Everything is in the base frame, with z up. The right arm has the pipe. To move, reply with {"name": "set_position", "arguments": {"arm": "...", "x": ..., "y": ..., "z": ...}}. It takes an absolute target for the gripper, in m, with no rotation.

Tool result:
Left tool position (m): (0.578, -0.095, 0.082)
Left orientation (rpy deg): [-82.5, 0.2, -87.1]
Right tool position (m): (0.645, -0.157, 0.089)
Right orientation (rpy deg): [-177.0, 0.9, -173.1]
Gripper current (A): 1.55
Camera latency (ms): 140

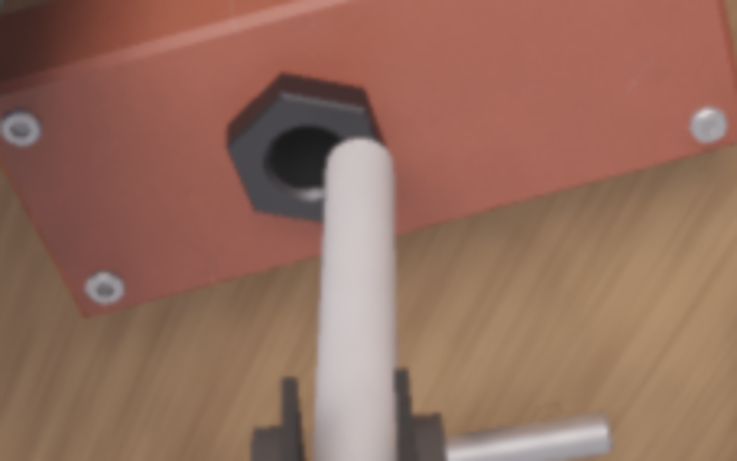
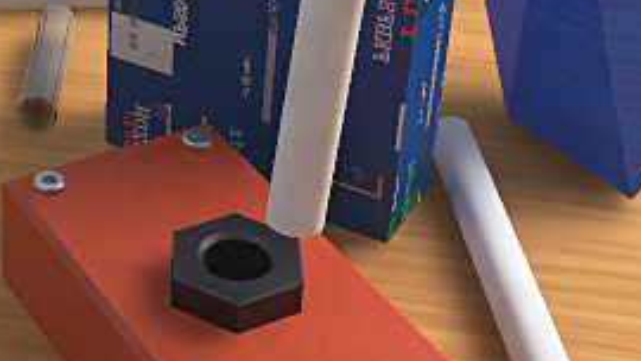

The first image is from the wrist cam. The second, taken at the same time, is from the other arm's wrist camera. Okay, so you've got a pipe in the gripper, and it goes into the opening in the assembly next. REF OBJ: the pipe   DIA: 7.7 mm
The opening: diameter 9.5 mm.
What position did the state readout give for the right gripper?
(0.645, -0.157, 0.089)
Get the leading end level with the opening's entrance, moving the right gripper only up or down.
{"name": "set_position", "arguments": {"arm": "right", "x": 0.645, "y": -0.157, "z": 0.079}}
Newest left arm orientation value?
[-82.5, 0.2, -87.1]
